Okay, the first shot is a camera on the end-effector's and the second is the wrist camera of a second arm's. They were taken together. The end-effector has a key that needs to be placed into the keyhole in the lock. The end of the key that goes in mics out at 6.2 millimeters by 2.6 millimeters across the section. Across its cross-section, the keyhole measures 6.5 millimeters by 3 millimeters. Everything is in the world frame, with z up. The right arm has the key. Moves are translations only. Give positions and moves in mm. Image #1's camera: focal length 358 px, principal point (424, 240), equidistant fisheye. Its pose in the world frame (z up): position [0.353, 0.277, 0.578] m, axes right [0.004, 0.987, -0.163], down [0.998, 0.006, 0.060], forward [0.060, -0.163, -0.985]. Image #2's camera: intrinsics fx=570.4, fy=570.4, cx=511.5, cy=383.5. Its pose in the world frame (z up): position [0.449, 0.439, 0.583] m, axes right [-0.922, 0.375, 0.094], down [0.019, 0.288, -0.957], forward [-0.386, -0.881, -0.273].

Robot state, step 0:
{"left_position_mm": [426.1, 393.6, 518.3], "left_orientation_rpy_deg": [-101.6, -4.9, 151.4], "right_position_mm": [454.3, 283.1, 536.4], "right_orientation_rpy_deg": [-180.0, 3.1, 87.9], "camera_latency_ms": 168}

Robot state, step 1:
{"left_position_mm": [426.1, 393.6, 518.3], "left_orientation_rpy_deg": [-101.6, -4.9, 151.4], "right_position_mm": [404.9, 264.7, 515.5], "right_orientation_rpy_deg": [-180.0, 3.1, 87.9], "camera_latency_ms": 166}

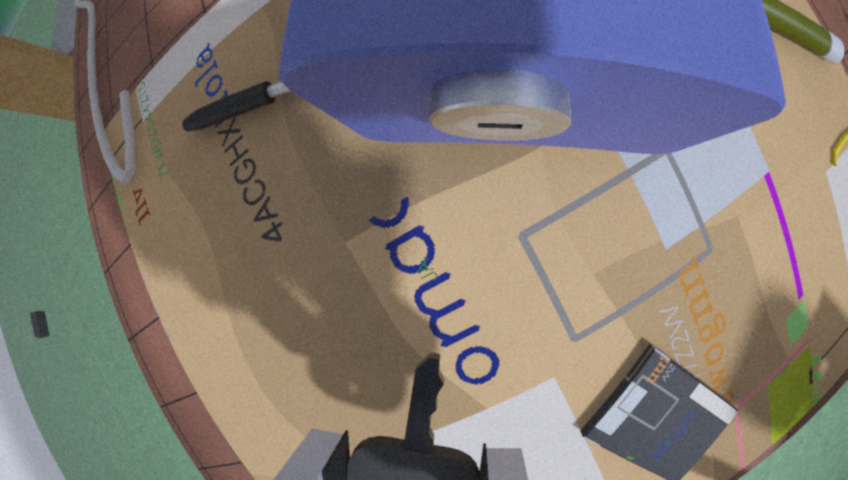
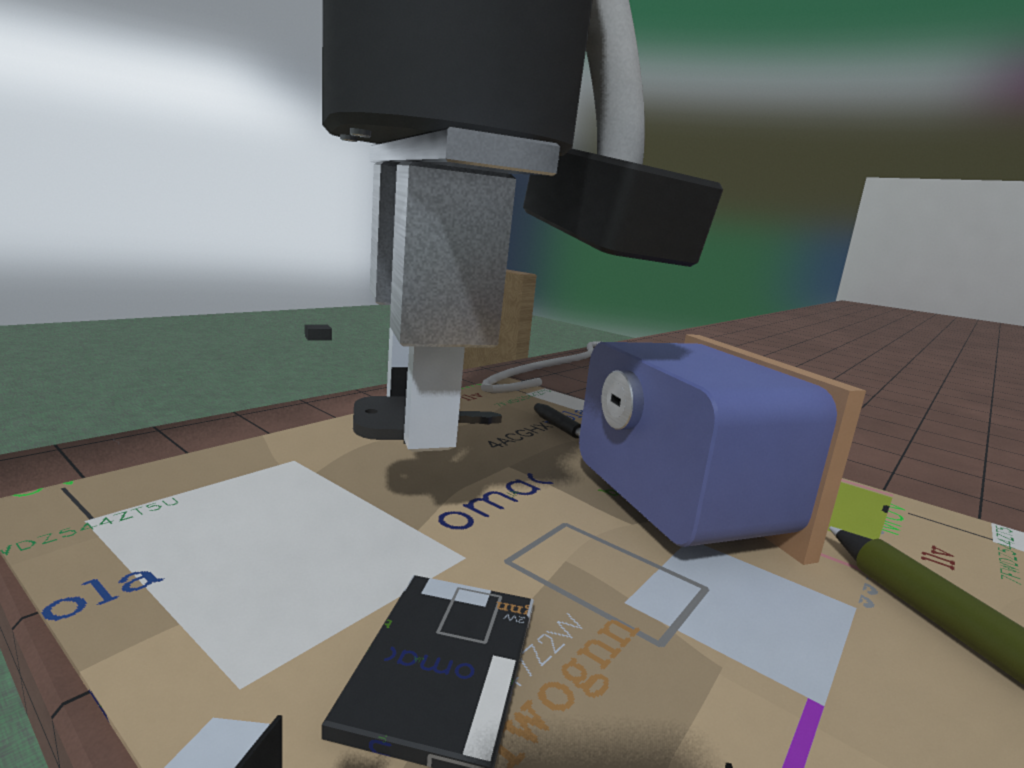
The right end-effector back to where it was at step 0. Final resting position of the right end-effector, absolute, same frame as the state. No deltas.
[454.3, 283.1, 536.4]

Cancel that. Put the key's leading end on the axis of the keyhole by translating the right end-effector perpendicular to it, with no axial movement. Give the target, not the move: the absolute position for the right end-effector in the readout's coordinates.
[405.2, 274.0, 524.5]

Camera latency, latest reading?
166 ms
